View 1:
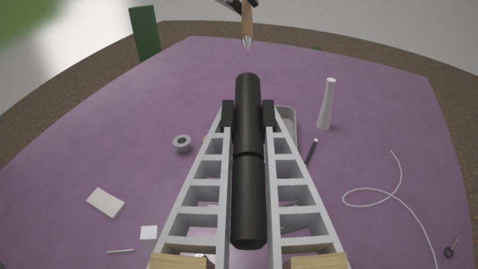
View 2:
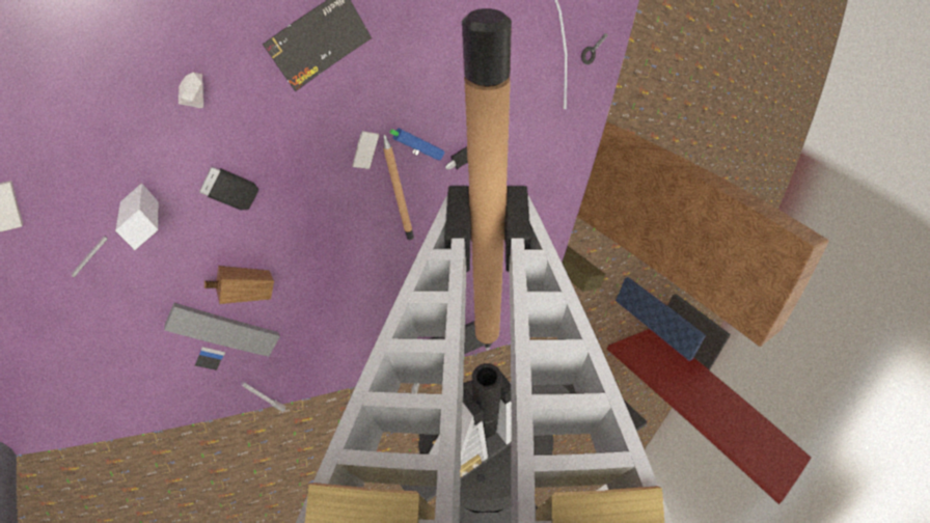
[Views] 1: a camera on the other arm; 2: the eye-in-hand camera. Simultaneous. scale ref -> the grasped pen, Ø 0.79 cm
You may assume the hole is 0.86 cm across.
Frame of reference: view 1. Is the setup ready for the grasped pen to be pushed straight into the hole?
Yes. It's lined up and straight, so slide it straight in.
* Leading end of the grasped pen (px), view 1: (247, 51)
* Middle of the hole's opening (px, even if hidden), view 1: (247, 81)
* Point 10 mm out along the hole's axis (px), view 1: (247, 69)
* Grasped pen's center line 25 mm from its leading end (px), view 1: (247, 30)
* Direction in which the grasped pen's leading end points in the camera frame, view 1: [-0.01, 0.82, -0.58]
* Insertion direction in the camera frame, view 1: [-0.01, 0.82, -0.58]
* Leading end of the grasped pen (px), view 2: (487, 349)
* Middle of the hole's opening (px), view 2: (486, 376)
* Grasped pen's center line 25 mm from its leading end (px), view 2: (487, 315)
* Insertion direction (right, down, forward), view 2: [0.03, 0.56, 0.83]
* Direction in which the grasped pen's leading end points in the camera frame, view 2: [0.03, 0.56, 0.83]
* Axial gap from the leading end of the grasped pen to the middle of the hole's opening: 27.0 mm
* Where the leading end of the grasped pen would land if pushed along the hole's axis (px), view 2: (487, 376)
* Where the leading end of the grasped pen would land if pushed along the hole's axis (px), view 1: (247, 81)
